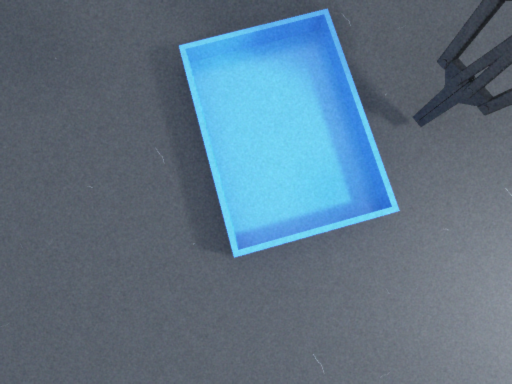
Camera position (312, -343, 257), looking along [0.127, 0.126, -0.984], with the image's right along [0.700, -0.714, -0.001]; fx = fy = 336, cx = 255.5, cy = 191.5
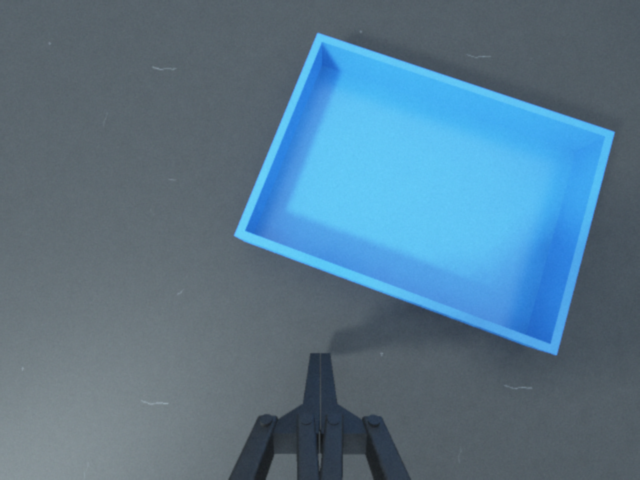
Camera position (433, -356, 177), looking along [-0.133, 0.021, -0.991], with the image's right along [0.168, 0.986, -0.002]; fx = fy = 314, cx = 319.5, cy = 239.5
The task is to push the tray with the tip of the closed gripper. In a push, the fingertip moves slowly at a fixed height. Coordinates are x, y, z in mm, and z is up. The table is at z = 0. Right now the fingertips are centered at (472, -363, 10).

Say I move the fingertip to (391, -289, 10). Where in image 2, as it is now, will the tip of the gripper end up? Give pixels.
(426, 184)

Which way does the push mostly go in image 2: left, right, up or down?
up

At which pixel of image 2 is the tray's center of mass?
(418, 191)

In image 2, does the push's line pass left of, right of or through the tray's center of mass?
Through it

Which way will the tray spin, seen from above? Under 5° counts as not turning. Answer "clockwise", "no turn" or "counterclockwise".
no turn

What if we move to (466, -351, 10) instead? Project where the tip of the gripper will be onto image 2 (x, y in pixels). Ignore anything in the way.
(340, 345)
